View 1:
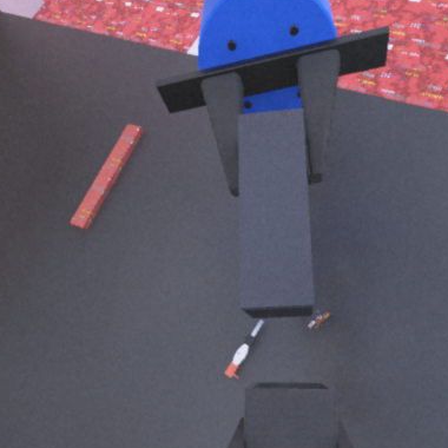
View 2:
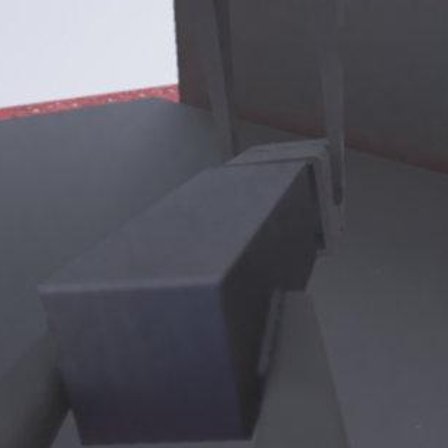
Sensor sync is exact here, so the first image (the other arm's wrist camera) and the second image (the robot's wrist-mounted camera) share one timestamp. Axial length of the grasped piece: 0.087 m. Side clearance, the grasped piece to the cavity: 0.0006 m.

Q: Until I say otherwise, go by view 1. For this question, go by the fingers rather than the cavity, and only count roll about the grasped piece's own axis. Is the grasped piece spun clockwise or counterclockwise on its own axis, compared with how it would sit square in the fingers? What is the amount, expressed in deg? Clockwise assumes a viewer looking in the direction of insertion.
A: 5° counterclockwise
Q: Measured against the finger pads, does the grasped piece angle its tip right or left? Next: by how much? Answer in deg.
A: 3° left
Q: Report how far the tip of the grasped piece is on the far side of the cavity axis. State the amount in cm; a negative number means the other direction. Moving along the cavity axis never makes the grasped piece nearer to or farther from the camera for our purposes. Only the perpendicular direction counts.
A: -0.7
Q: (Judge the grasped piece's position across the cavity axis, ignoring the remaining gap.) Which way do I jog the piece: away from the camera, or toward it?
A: away
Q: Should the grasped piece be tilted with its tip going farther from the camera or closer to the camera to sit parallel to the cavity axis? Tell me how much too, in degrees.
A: 0°
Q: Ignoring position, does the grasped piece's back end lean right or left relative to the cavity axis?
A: left
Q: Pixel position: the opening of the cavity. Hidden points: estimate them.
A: (289, 385)
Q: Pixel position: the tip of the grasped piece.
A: (279, 313)
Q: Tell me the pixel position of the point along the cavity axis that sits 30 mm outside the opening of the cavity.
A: (289, 314)
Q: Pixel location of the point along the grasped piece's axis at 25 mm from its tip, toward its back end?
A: (277, 256)
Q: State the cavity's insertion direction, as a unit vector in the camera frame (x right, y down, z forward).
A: [0.00, 0.98, -0.20]
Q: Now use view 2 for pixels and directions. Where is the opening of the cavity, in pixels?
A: (277, 211)
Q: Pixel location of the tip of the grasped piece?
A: (263, 212)
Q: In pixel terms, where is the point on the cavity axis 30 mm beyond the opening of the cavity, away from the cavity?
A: (254, 239)
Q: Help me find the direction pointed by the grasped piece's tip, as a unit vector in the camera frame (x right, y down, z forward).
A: [0.06, -0.35, 0.94]
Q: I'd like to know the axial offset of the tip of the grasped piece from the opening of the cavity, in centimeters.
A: 3.0
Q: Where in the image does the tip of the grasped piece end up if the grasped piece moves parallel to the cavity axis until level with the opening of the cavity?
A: (285, 188)
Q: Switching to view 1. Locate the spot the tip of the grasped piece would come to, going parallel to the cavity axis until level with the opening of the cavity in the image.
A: (279, 386)
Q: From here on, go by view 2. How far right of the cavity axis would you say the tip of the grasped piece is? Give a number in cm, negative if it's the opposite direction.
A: 0.3
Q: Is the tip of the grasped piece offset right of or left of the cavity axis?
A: right
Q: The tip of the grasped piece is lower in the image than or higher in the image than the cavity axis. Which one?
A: higher
